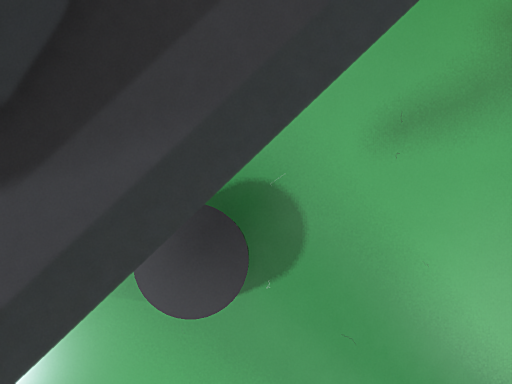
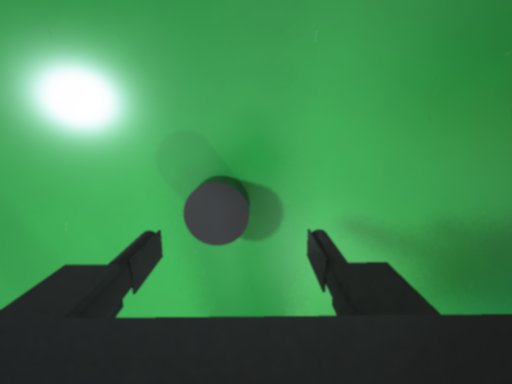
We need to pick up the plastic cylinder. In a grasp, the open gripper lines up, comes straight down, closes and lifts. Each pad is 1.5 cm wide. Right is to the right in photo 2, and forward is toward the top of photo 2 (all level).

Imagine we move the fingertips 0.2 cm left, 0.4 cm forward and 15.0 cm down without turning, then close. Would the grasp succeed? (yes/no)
no
